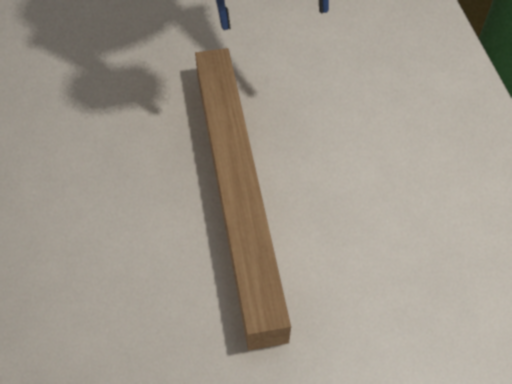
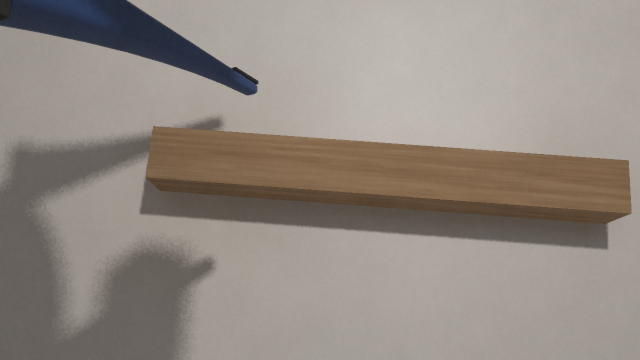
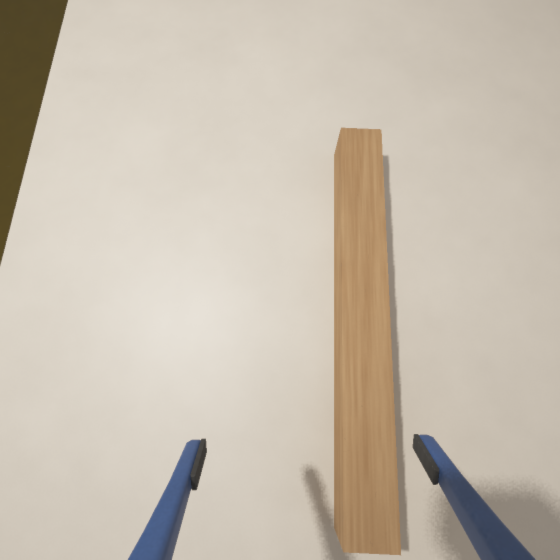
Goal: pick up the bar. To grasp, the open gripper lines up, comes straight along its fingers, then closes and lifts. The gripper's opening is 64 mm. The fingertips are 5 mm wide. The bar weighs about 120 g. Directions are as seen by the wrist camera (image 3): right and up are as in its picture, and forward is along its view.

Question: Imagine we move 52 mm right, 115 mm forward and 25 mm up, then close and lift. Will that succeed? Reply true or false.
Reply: true

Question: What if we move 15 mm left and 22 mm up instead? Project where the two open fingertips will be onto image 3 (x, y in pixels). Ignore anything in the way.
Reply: (156, 372) and (363, 368)

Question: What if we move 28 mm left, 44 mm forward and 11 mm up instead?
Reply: (164, 372) and (310, 369)
